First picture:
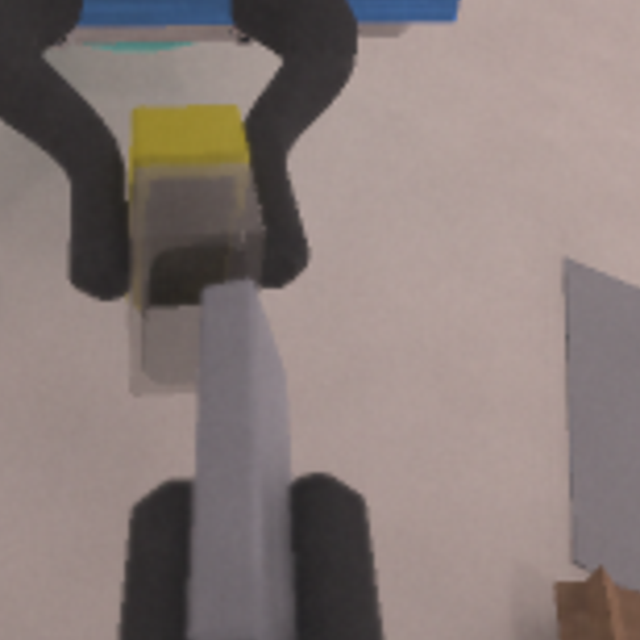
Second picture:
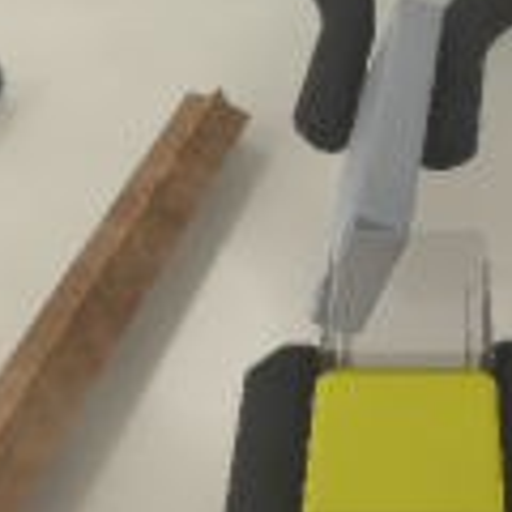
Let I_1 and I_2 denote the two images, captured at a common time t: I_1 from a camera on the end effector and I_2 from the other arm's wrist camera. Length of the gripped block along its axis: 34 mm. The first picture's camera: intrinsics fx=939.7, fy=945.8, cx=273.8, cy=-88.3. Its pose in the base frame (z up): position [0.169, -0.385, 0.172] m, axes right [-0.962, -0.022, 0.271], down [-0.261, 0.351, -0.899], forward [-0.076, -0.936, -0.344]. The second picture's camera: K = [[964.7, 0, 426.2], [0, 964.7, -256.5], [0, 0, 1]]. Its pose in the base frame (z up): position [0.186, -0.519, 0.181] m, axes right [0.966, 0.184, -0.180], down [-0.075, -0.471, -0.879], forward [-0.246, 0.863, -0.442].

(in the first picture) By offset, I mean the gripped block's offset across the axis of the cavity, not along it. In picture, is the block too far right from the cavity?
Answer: Yes
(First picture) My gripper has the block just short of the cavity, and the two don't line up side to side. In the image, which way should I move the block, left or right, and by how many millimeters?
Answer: Left, 5.3 mm
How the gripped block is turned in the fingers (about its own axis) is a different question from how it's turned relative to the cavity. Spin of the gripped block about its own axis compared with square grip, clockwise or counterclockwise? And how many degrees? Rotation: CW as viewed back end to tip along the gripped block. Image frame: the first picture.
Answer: 13° counterclockwise
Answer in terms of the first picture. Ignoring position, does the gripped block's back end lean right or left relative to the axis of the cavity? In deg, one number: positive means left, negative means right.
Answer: +7
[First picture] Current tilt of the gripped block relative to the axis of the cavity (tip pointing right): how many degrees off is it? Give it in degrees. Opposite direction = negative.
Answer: +7
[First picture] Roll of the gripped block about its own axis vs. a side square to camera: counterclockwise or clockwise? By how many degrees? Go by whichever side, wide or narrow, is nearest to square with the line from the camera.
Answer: 14° counterclockwise
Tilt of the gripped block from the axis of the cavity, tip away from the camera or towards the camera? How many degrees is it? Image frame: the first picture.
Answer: 1° away
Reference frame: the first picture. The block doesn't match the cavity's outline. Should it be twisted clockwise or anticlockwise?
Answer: clockwise
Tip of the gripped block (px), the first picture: (245, 331)
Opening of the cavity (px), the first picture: (194, 317)
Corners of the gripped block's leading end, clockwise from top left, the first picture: (207, 286), (248, 278), (280, 373), (242, 381)
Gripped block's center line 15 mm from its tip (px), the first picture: (246, 462)
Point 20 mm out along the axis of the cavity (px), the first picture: (212, 493)
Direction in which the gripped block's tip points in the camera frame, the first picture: [-0.04, -0.43, 0.90]
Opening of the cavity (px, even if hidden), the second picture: (408, 322)
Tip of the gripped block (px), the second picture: (355, 284)
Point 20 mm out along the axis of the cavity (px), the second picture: (411, 153)
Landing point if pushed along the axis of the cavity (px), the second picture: (353, 315)
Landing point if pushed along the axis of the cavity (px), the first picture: (241, 308)
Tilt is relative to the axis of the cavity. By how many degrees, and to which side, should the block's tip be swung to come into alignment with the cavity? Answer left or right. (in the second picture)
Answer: 7 degrees, right
